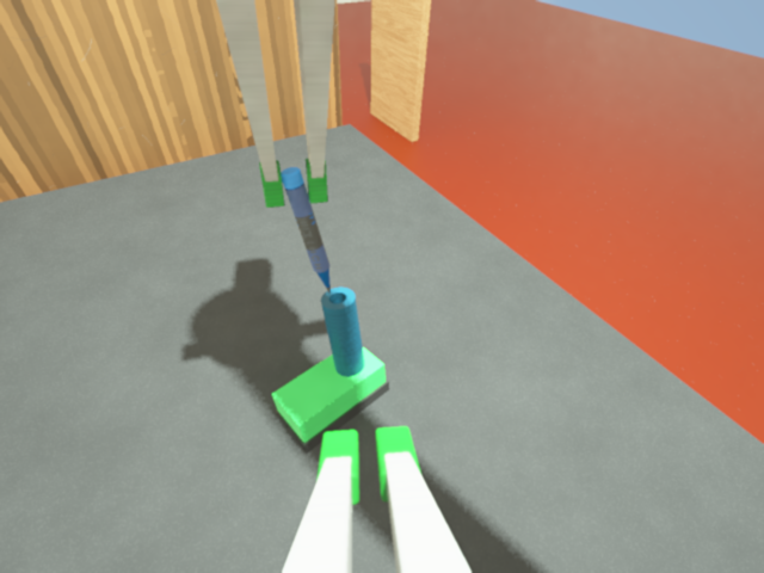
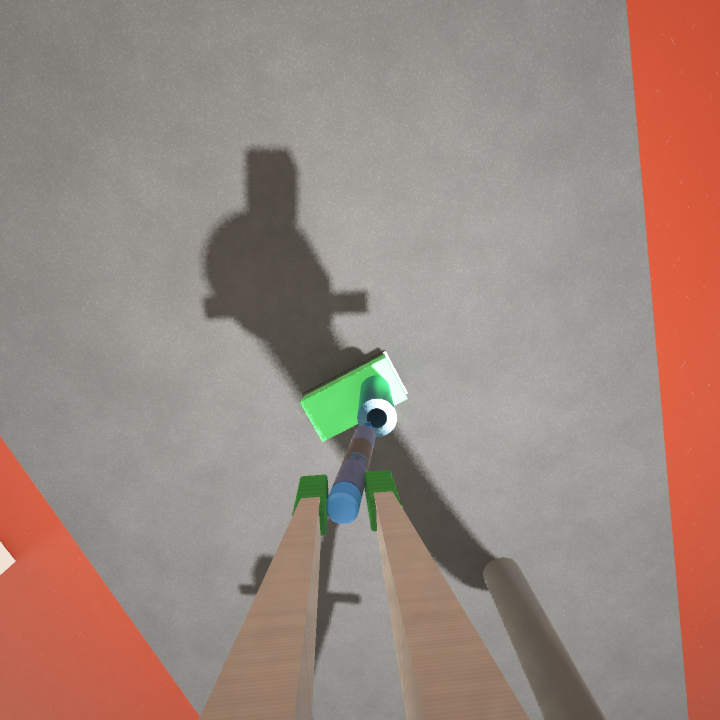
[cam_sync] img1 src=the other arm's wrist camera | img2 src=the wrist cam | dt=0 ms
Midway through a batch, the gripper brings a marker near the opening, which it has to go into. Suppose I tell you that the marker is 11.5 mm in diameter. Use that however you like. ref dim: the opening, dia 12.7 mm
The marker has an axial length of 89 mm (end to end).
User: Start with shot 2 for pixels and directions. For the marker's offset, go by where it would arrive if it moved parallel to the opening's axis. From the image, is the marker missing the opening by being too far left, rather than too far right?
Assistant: Yes
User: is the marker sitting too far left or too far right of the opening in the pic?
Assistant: too far left
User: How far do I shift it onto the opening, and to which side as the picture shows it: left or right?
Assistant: 5 mm to the right
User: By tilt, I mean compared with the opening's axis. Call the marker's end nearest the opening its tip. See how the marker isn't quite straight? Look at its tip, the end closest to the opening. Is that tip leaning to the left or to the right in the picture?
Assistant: Right
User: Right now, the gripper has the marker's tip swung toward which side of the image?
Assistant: Right
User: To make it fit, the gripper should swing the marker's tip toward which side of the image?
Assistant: Left
